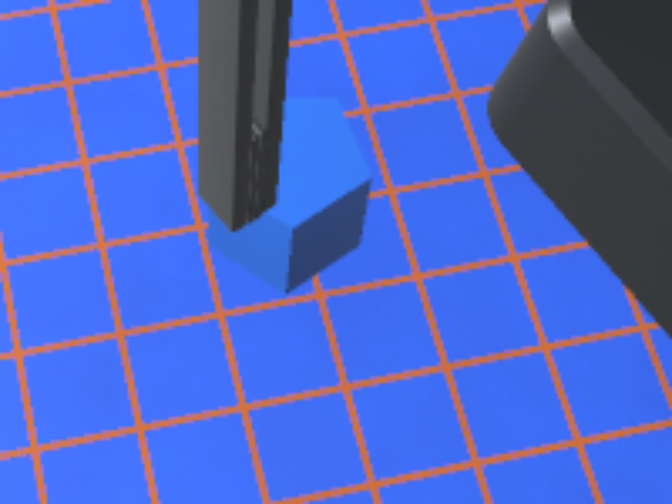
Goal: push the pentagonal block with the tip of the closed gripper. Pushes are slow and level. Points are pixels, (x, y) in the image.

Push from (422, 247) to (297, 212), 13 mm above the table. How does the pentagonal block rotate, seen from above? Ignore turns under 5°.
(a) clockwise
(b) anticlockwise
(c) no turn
c
